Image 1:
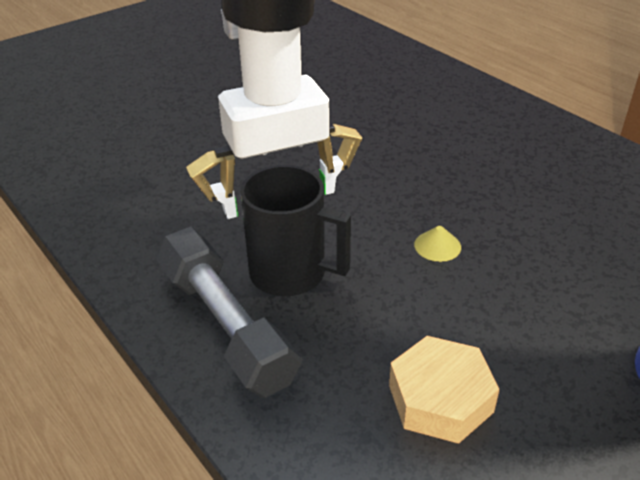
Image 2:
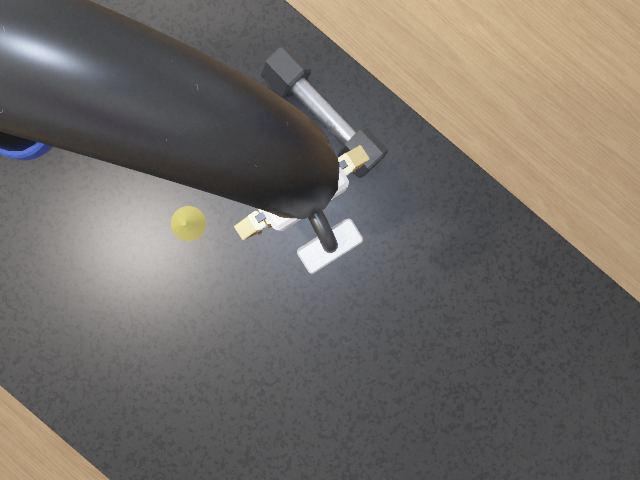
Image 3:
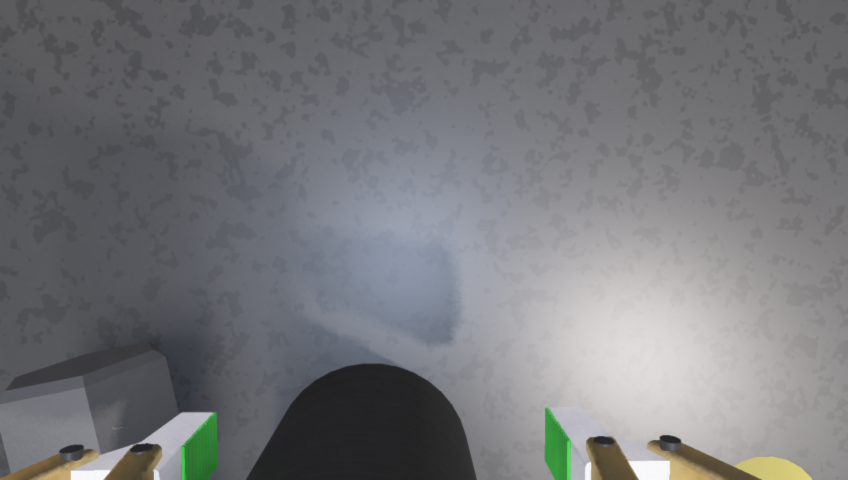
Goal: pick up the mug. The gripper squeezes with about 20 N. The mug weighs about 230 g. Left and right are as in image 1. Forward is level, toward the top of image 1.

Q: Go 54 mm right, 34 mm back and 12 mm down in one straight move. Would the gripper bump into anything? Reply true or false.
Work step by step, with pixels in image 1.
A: Path of the gripper's tip: [279, 200] to [335, 232]
Height above the table: 59 mm to 47 mm
After 9 mm, a finger hits the mug at [241, 185].
Answer: true
